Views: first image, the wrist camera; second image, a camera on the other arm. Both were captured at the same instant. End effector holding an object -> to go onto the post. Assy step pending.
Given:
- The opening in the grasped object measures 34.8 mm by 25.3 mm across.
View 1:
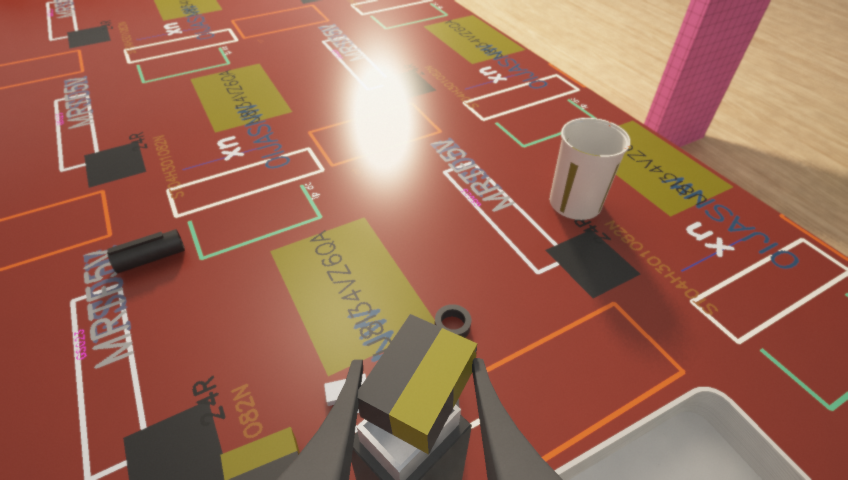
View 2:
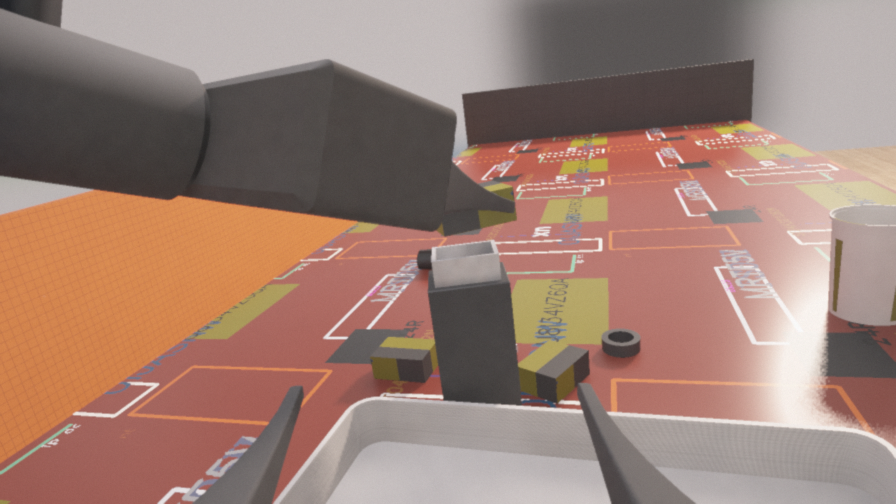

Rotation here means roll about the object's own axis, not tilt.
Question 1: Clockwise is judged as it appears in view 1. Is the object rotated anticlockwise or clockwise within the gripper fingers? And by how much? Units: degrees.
Clockwise, 30 deg

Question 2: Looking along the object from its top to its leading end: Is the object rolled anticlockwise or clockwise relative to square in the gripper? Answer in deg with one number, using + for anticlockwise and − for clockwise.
-30

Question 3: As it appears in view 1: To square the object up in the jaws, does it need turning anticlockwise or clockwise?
Anticlockwise

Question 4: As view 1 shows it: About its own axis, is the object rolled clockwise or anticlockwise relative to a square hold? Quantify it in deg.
Clockwise, 30 deg
